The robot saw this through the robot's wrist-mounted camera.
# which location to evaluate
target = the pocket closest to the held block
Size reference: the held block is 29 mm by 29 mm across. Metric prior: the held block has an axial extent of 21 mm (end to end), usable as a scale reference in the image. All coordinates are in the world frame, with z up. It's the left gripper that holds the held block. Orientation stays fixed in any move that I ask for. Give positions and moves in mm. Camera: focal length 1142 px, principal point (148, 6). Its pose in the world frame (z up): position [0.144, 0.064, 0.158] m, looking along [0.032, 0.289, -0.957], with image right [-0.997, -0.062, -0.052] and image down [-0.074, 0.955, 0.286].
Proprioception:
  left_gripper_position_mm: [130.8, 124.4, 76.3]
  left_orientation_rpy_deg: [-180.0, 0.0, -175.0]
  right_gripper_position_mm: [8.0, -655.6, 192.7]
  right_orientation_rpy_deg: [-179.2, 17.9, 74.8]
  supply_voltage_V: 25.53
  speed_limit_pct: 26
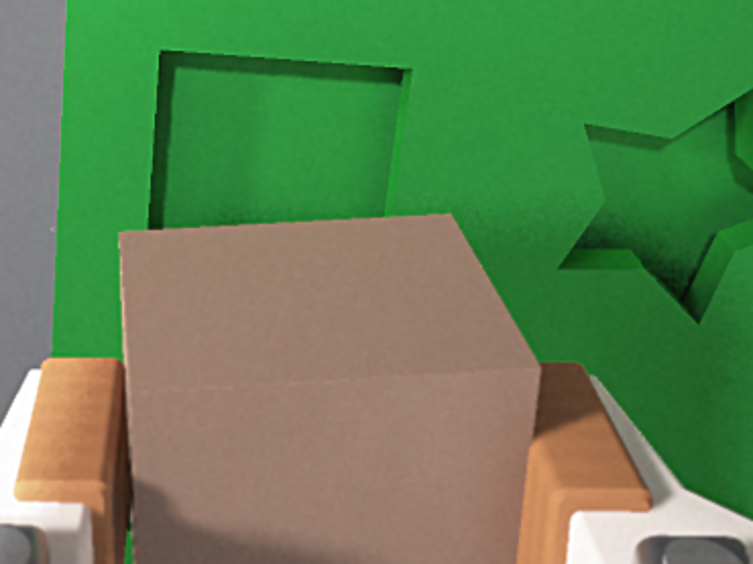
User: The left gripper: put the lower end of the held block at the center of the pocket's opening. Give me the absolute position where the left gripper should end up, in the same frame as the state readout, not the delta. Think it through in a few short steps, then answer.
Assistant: Now at [130.8, 124.4, 76.3]
Move by [-1.0, -1.5, -36.5]
x: 130.8 - 1.0 = 129.8
y: 124.4 - 1.5 = 122.9
z: 76.3 - 36.5 = 39.8
=> [129.8, 122.9, 39.8]

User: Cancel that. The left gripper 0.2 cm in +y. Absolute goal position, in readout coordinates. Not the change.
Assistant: [130.8, 126.4, 76.3]

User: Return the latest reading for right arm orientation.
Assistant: [-179.2, 17.9, 74.8]
